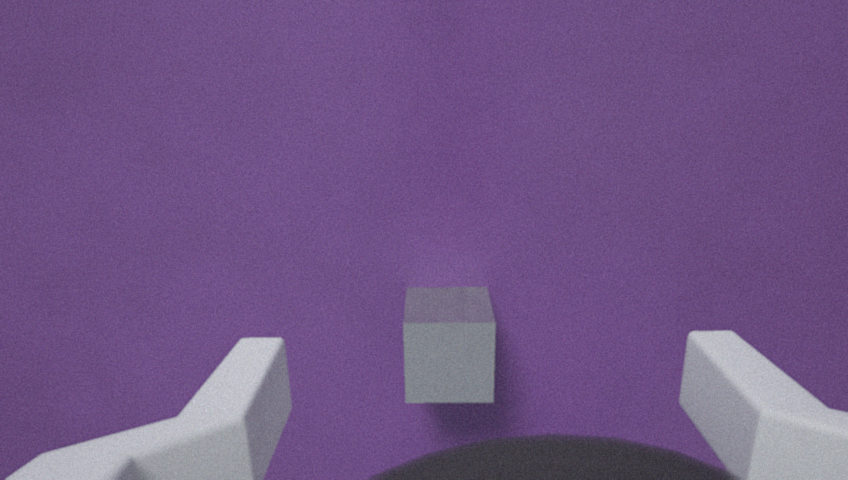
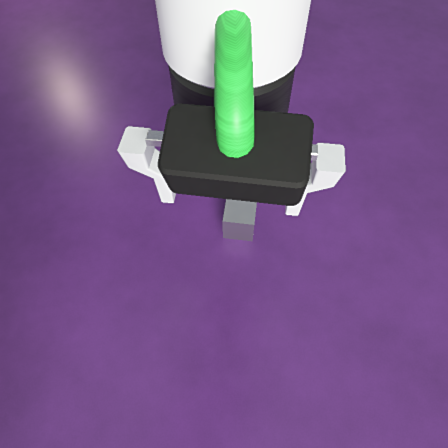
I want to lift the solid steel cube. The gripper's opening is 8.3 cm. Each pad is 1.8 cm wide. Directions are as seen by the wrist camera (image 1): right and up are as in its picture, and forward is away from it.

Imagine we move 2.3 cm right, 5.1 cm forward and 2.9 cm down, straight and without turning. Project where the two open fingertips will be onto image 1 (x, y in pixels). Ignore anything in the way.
[405, 432] and [683, 428]

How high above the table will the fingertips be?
4.0 cm

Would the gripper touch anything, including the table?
No.

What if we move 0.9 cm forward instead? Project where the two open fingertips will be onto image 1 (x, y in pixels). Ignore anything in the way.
[297, 365] and [665, 360]

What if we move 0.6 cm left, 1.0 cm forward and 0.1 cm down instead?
[271, 369] and [635, 364]

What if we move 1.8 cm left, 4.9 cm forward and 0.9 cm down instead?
[265, 365] and [545, 361]

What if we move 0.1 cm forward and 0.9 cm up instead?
[289, 332] and [681, 326]

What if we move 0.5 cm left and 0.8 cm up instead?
[263, 336] and [658, 330]

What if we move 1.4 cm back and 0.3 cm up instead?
[271, 376] and [720, 370]

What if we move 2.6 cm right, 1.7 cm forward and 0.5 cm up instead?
[412, 336] and [760, 331]
